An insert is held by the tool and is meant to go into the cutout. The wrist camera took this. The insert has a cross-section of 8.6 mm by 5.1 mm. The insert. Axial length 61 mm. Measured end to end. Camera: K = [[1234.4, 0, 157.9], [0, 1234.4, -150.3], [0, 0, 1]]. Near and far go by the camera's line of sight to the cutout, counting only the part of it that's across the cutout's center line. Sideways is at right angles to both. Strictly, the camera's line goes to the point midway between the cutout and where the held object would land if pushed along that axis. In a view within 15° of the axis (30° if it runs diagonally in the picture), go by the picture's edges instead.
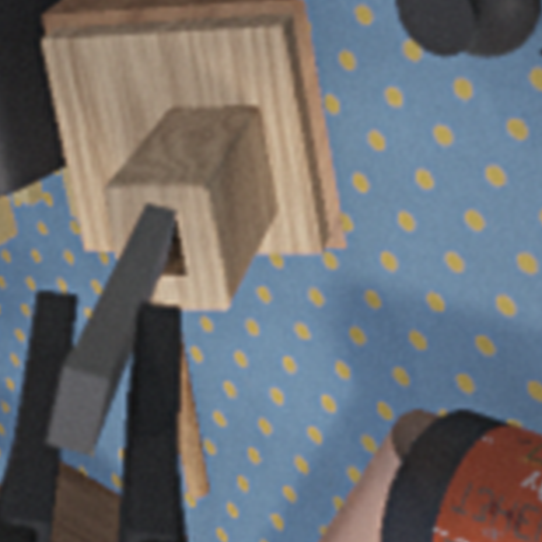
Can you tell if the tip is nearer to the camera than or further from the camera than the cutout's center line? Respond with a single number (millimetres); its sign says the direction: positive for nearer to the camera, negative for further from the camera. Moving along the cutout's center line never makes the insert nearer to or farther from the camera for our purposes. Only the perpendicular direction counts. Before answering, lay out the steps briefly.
Tip at (156, 232), cutout at (164, 248)
Gap along the axis ≈ 3.9 mm
Pushed straight in, it lands at (164, 220)
Its miss has a component of 22.5 px nearer to the camera
Scale that way ≈ 5.22 px/mm
Offset = 22.5 / 5.22 = 4.3 mm
=> 4.3
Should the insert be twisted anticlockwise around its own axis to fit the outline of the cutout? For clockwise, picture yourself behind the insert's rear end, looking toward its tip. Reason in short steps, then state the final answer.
Across its tip, its midline runs from (140, 228) to (172, 236)
Matched to the cutout, that would run from (140, 234) to (172, 230)
So it's rolled about 20° clockwise
=> yes
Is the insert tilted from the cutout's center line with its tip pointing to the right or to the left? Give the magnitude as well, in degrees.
4° left
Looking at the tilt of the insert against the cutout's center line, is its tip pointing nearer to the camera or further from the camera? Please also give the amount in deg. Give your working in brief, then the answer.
Tip at (156, 232)
50 mm back along its center line: (97, 367)
If it were straight, that would be at (12, 441)
The difference has a component of 95.9 px nearer to the camera
At about 6.56 px/mm, that's 95.9 / 6.56 = 14.6 mm
Its rear end leans asin(14.6 / 50) = 17° that way, so its tip points further from the camera
=> 17° further
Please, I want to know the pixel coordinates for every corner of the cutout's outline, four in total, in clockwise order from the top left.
(141, 220), (177, 220), (188, 276), (152, 275)
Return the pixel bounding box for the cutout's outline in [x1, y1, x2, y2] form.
[141, 220, 188, 276]
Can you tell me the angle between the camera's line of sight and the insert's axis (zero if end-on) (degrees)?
19
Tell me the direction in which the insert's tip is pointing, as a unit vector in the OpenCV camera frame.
[0.14, -0.01, 0.99]
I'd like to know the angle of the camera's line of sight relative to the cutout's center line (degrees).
36
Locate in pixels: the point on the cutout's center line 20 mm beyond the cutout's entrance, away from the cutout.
(118, 318)
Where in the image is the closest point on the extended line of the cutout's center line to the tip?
(156, 260)
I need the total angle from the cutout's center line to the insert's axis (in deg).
17
